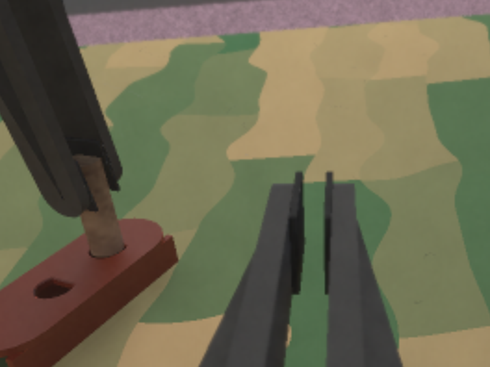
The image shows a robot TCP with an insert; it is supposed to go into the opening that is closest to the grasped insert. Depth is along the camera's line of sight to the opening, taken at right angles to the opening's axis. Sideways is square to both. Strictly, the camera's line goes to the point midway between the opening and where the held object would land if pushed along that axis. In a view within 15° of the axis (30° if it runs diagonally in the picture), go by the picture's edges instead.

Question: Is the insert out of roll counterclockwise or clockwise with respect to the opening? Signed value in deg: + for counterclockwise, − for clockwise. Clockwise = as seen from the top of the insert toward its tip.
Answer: 0
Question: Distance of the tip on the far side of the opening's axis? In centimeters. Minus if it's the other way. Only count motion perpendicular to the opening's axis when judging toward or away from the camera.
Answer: -0.04
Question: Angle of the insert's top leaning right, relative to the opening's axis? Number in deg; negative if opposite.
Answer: 0
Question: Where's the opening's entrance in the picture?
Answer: (107, 248)
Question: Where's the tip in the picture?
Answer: (108, 248)
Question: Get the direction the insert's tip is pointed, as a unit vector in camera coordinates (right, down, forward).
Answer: [0.08, 0.86, 0.50]
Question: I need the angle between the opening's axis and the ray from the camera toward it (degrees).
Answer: 62
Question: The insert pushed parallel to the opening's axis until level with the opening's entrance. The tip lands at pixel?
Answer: (108, 248)
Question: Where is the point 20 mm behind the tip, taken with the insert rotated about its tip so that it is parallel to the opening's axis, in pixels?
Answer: (94, 201)
